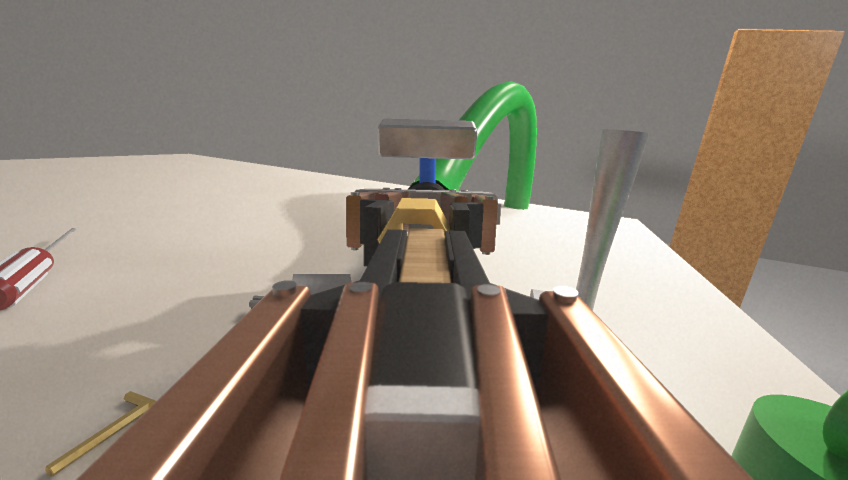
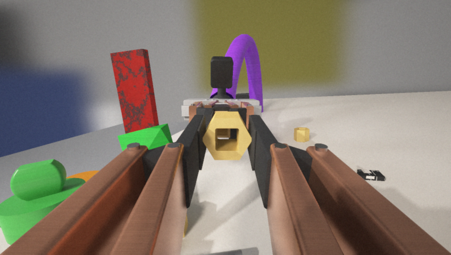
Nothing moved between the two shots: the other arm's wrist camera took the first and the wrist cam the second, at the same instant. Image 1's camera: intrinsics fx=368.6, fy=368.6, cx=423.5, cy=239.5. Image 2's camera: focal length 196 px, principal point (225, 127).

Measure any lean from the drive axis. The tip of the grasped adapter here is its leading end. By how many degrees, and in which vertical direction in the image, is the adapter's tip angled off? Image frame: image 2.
2° up
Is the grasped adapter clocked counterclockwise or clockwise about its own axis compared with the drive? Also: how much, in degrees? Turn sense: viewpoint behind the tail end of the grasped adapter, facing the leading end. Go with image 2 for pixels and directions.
0°
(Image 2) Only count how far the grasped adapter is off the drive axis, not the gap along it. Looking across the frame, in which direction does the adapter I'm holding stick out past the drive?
To the right.
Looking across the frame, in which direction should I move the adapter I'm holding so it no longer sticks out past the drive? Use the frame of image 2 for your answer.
To the left.
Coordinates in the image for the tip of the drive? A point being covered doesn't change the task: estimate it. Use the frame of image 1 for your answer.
(425, 243)
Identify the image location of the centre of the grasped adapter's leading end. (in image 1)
(415, 241)
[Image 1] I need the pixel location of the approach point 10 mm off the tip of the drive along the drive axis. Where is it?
(425, 235)
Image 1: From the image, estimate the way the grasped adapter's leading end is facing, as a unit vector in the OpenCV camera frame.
[-0.03, 0.27, -0.96]
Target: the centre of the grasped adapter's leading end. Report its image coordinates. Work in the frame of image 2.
(226, 129)
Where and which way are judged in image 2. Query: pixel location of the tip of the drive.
(221, 129)
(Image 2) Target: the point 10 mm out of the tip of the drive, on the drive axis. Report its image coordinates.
(221, 132)
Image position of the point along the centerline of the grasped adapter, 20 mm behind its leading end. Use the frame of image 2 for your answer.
(227, 138)
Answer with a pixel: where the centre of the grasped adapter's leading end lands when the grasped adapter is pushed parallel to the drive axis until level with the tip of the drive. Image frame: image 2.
(226, 128)
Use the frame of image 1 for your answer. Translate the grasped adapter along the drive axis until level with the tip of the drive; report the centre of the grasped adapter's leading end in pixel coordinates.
(415, 242)
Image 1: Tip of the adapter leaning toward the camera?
Yes
